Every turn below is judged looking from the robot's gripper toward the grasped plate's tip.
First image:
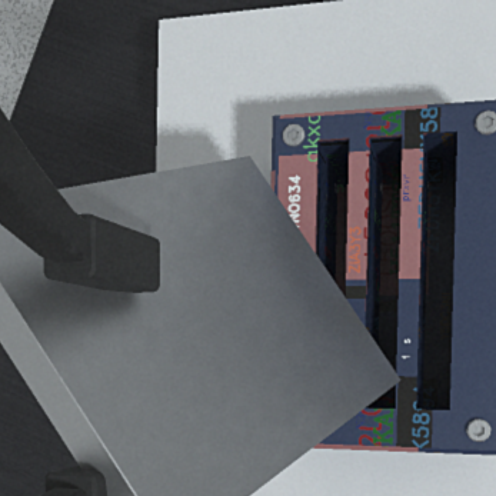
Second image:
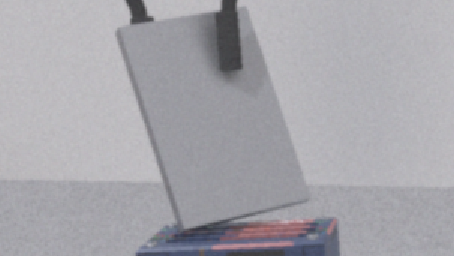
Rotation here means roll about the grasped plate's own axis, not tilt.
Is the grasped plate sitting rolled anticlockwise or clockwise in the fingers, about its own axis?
anticlockwise
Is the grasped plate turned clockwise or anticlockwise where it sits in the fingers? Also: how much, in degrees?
anticlockwise, 30°
